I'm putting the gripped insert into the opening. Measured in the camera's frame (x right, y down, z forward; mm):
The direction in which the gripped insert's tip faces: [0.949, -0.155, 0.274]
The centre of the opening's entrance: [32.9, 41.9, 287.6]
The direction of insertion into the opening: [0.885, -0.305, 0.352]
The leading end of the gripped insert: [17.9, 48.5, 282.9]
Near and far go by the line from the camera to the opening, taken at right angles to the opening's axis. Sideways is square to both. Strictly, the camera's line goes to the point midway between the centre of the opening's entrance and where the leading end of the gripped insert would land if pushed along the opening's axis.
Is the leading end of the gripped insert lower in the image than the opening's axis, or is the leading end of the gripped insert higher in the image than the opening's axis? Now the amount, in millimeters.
1.1 mm lower

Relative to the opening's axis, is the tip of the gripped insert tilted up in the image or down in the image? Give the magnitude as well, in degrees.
10° down

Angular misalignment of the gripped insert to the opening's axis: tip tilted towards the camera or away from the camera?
Towards

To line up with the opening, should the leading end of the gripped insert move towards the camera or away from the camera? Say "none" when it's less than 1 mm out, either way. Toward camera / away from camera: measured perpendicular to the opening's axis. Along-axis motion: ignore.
Towards
